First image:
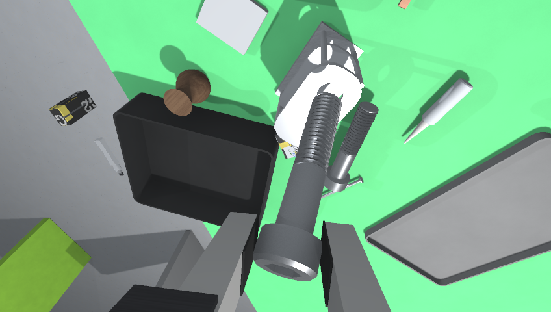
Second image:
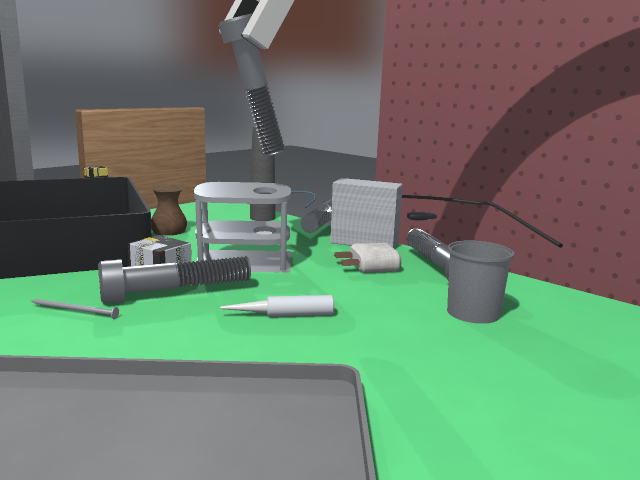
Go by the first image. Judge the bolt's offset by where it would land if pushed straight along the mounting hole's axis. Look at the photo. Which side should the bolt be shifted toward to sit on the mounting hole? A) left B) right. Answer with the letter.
B

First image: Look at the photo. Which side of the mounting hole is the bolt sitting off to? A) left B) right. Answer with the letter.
A

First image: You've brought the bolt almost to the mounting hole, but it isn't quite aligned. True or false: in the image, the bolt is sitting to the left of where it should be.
True

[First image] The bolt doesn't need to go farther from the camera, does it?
Yes, it does.

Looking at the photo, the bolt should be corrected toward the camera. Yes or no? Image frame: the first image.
No

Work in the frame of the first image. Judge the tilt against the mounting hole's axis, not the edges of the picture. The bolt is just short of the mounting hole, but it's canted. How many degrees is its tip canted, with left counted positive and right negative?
-11.9°

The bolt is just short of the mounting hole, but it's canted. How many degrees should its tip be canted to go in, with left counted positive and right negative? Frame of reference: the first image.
+11.9°

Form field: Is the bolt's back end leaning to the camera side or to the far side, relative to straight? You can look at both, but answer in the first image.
The back end leans 11.4° to the far side.
